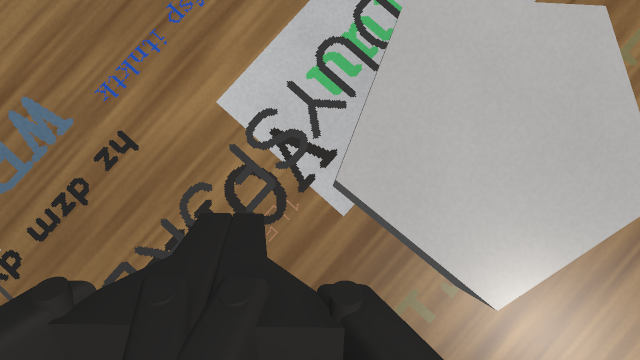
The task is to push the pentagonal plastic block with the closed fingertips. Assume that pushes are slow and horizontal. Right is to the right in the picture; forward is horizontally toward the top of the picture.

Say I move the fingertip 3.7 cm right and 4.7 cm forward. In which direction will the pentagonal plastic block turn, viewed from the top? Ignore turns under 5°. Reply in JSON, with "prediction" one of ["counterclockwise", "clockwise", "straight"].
{"prediction": "clockwise"}
